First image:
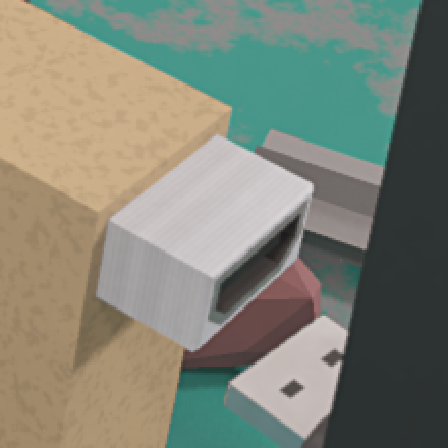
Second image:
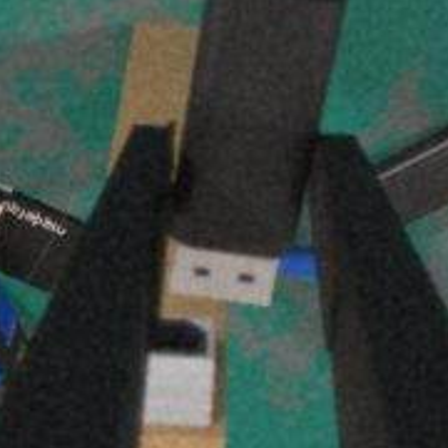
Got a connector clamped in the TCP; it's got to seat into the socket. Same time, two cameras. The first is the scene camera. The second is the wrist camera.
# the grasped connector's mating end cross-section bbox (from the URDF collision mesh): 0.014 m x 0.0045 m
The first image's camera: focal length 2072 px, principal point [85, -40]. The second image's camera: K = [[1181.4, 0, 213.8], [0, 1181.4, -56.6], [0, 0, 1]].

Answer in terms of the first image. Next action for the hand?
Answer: Tilt the connector's tail end 6 degrees toward the top of the picture and 3 degrees away from the viewer, pivoting on its leading end. Shift the connector 7.2 mm toward the top of the picture and 6.6 mm away from the viewer. Then slide it straight in.
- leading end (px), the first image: [270, 364]
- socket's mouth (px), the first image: [256, 267]
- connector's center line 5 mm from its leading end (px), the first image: [313, 395]
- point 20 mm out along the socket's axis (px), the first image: [439, 368]
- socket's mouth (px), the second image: [148, 335]
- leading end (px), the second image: [219, 290]
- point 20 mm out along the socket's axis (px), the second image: [152, 218]
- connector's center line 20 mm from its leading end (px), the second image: [243, 168]
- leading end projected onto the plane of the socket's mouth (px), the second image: [216, 334]
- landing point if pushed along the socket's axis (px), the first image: [200, 324]
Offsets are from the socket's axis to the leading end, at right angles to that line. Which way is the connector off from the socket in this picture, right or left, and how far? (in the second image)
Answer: Right, 9.7 mm
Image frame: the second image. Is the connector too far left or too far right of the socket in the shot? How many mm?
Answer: Right, 9.7 mm
